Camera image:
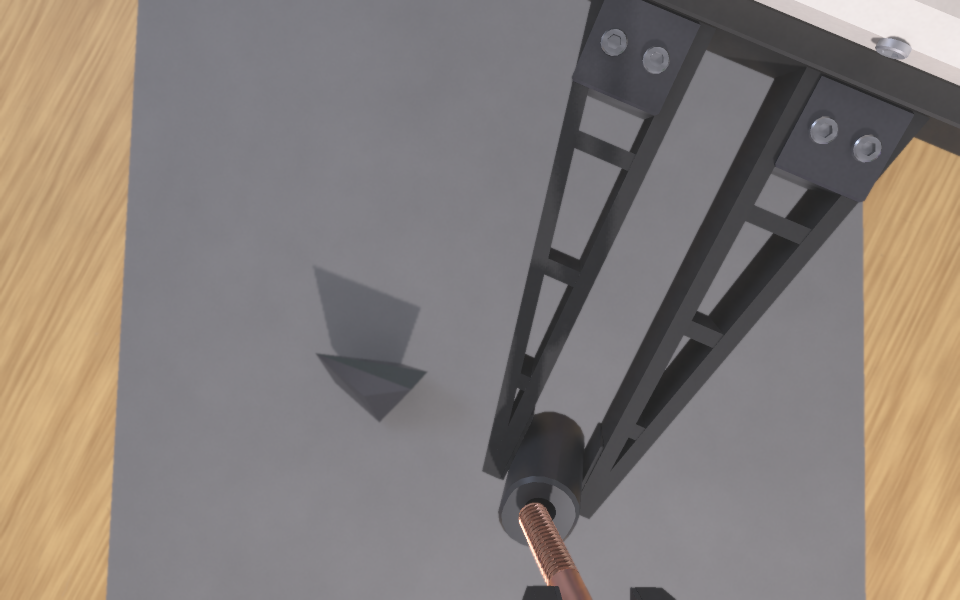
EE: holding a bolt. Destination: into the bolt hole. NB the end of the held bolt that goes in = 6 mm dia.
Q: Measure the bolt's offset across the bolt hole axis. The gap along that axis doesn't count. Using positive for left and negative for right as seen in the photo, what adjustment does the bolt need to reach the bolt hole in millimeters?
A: -1 mm
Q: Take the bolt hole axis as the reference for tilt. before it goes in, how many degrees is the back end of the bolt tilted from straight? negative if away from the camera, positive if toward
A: +3°
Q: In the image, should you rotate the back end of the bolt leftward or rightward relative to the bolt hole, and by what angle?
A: Leftward, 24°
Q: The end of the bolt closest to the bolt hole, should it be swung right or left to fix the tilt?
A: It should be swung right.
